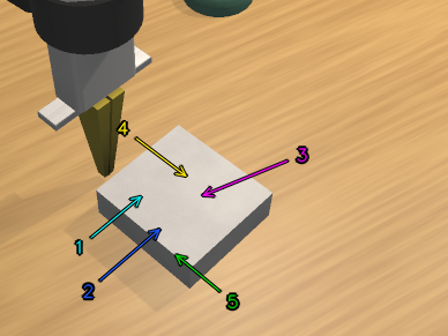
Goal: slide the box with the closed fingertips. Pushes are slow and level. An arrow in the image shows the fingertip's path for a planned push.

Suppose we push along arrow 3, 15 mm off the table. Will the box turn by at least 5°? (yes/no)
no

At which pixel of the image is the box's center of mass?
(183, 202)
